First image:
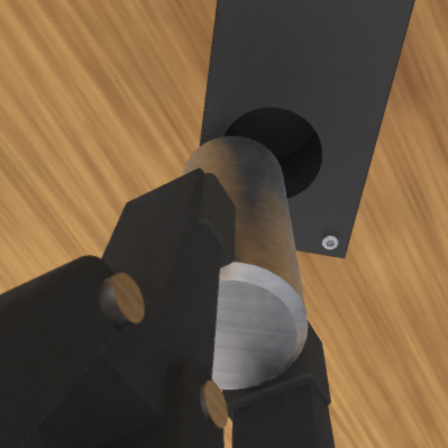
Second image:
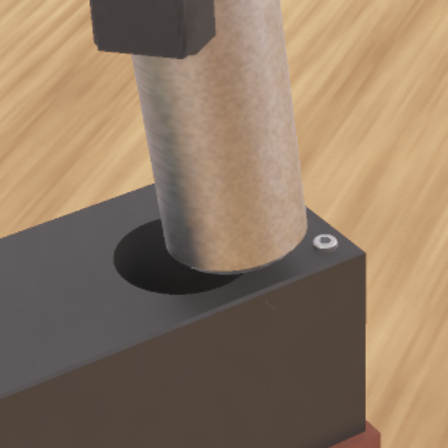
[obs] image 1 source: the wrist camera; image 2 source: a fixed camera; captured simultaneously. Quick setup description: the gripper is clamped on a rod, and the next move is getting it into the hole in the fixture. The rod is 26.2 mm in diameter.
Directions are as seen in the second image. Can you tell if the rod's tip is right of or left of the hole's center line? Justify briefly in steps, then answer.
Tip at (237, 241), hole at (184, 253)
Gap along the axis ≈ 4.9 mm
Pushed straight in, it lands at (238, 263)
Its miss has a component of 53.6 px right
Scale that way ≈ 5.36 px/mm
Offset = 53.6 / 5.36 = 10.0 mm
Final answer: right

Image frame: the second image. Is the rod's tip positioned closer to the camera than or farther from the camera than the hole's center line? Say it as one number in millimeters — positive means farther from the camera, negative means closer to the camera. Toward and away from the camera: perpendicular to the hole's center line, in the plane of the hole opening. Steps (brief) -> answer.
The second image: tip at (237, 241), hole at (184, 253)
The first image: tip at (232, 180), hole at (271, 155)
Let g be the gap along the axis, d the offset away from the second image's camera, and s the offset to the right in the second image
s ≈ 10.0 mm
In the second image it looks 1.4 mm out along the axis: 0.83 g + 0.56 d - 0.01 s = 1.4
In the first image it looks -9.3 mm across the axis (right is positive): 0.83 d - 0.56 s = -9.3
Solving: g = 4.8 mm, d = -4.5 mm
Final answer: -4.5

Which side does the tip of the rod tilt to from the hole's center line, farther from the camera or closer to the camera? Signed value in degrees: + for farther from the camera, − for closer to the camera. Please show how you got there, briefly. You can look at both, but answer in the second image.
Tip at (237, 241)
30 mm back along its center line: (215, 94)
If it were straight, that would be at (229, 96)
The difference has a component of 3.5 px farther from the camera
At about 2.78 px/mm, that's 3.5 / 2.78 = 1.3 mm
Its back end leans asin(1.3 / 30) = 2° that way, so its tip points closer to the camera
Final answer: -2

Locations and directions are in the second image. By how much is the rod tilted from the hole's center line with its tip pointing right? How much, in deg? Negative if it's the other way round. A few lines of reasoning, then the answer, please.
Tip at (237, 241)
30 mm back along its center line: (215, 94)
If it were straight, that would be at (229, 96)
The difference has a component of 14.2 px left
At about 5.79 px/mm, that's 14.2 / 5.79 = 2.5 mm
Its back end leans asin(2.5 / 30) = 5° that way, so its tip points right
Final answer: 5

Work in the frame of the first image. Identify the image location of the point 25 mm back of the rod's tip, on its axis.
(231, 227)

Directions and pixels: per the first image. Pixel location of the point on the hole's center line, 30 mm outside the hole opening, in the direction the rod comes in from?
(266, 212)

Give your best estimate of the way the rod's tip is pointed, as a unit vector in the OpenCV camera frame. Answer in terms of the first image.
[-0.01, -0.41, 0.91]

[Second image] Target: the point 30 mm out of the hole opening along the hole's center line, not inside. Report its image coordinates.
(173, 112)

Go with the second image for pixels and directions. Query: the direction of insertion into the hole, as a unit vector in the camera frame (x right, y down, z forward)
[0.07, 0.79, 0.60]

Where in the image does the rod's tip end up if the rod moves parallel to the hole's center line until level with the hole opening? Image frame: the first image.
(234, 172)

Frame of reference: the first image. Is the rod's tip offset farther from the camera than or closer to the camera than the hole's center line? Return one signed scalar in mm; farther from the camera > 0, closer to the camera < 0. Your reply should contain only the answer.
6.4

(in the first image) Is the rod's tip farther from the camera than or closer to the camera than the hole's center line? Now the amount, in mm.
6.4 mm farther

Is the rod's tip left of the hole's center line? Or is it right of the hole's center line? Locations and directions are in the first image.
left

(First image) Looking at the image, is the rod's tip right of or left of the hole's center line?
left
